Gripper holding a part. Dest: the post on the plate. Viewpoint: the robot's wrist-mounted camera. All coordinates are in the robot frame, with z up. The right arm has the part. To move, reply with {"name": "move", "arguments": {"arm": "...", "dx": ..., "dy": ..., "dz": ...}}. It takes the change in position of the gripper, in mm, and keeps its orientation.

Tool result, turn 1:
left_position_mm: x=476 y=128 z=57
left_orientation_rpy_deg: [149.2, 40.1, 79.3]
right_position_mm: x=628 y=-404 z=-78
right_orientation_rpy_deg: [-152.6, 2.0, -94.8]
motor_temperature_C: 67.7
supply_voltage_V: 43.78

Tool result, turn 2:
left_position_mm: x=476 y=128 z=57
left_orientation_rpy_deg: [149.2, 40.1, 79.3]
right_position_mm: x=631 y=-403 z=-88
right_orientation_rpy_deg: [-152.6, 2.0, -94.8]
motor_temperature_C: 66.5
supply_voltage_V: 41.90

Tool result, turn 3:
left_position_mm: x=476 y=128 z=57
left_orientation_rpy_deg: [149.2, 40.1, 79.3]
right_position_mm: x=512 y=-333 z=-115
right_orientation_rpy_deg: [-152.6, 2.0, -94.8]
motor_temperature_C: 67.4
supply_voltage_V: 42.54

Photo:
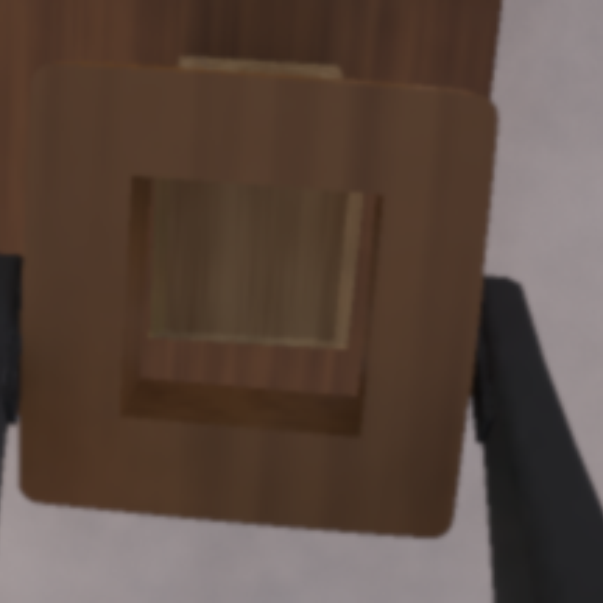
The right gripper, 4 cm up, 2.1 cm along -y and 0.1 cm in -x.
{"name": "move", "arguments": {"arm": "right", "dx": -1, "dy": -21, "dz": 40}}
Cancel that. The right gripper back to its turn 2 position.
{"name": "move", "arguments": {"arm": "right", "dx": 119, "dy": -70, "dz": 27}}
